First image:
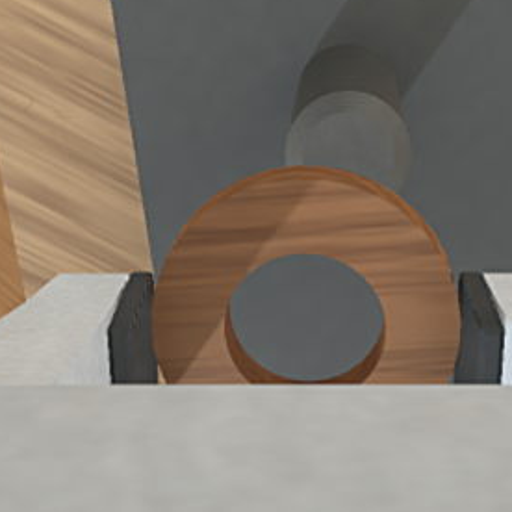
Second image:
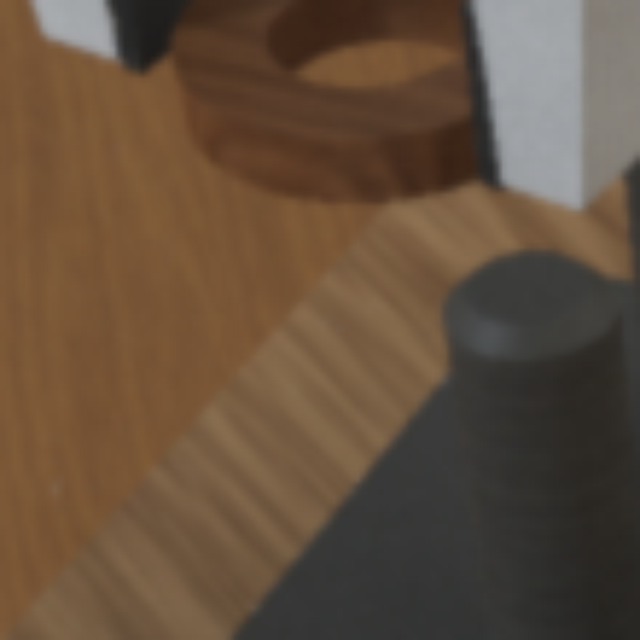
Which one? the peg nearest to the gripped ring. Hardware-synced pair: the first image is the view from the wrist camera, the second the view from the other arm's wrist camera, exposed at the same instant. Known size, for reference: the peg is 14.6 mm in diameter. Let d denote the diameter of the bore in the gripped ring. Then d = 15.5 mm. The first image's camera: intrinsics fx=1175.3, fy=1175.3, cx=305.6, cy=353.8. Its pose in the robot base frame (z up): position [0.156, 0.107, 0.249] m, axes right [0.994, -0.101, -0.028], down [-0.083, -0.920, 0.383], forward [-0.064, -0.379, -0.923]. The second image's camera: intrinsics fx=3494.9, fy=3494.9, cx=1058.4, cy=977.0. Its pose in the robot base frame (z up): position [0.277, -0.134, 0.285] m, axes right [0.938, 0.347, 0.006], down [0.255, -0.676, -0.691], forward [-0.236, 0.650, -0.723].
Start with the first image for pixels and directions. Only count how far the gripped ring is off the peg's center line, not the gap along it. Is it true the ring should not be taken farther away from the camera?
Yes

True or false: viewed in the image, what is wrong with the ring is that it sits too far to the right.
False

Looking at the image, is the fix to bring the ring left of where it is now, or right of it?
The fix is to bring it right.

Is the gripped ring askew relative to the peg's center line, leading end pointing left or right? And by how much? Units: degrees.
Right, 0.5°

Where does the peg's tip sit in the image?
(348, 158)

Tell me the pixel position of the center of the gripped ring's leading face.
(307, 310)

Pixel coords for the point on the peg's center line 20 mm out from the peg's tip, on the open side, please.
(349, 205)

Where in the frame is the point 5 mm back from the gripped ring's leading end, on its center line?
(305, 328)

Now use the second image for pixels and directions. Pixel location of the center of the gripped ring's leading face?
(381, 95)

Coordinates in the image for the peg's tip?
(528, 286)

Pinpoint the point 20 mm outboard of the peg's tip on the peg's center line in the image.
(502, 73)

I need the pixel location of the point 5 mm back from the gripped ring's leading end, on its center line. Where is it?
(371, 37)

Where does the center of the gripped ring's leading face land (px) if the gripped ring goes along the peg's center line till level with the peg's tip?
(418, 339)

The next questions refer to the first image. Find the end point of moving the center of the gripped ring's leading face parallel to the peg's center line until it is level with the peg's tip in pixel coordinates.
(312, 243)

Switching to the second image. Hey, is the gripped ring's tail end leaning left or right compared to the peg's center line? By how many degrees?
Left, 0.6°
